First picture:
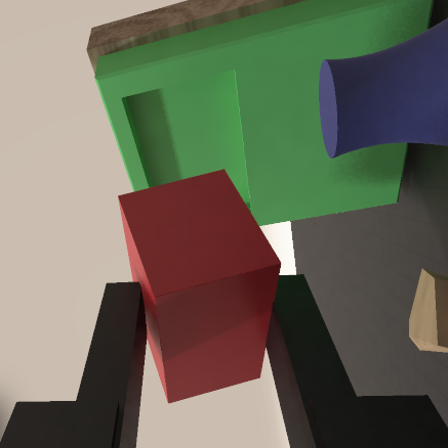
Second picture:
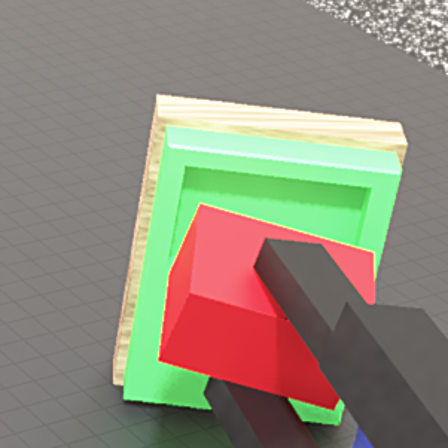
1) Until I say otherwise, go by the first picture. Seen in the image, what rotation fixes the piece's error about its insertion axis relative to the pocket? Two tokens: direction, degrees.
anticlockwise 9
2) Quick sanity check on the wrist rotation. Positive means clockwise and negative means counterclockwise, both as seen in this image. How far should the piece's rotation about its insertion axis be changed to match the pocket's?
-9°
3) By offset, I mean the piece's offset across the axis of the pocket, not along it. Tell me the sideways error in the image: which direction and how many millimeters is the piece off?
Left, 6 mm
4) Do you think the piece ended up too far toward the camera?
No
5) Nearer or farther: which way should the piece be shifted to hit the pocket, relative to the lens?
Nearer
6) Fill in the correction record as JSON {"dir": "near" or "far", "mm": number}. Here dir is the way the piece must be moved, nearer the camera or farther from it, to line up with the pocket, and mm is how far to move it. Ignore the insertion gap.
{"dir": "near", "mm": 5}
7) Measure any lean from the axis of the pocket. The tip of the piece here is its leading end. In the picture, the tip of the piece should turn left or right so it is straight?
right
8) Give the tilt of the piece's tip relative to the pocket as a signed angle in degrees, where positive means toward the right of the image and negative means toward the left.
-16°
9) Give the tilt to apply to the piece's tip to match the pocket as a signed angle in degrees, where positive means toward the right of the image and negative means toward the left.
+16°
